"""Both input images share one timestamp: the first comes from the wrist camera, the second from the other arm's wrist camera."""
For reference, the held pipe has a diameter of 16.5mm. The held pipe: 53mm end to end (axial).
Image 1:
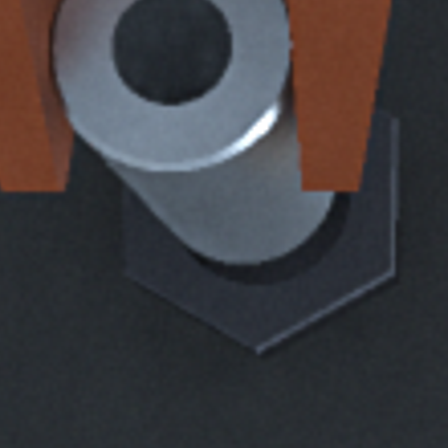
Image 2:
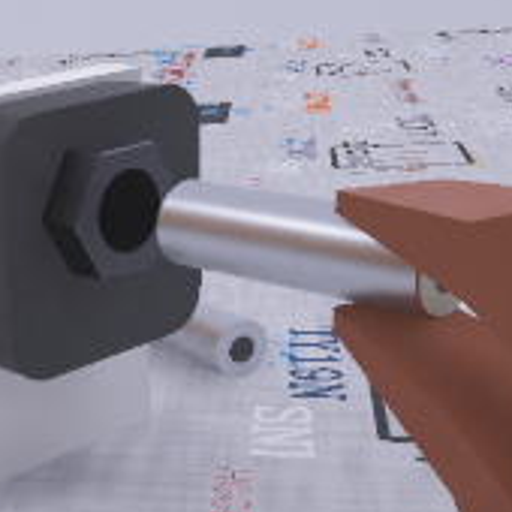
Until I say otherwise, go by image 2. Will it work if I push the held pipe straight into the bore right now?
Yes. It's lined up and straight, so guide it straight in.
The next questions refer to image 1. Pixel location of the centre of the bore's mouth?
(259, 194)
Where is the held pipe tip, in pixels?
(244, 171)
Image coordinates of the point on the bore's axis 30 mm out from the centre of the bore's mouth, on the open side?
(230, 141)
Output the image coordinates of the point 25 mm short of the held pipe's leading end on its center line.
(215, 121)
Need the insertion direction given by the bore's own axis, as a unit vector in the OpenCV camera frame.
[0.00, 0.19, 0.98]
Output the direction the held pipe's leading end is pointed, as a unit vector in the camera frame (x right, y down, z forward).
[0.00, 0.19, 0.98]
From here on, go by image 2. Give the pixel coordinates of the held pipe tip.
(187, 222)
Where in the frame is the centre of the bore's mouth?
(129, 211)
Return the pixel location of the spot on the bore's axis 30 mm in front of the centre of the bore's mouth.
(250, 232)
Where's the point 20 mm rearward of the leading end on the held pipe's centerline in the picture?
(273, 237)
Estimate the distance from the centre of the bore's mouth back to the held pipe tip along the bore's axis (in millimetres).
15
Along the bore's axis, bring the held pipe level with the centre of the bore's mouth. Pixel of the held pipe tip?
(130, 211)
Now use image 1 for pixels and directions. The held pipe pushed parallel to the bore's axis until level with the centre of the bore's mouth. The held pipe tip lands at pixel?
(257, 196)
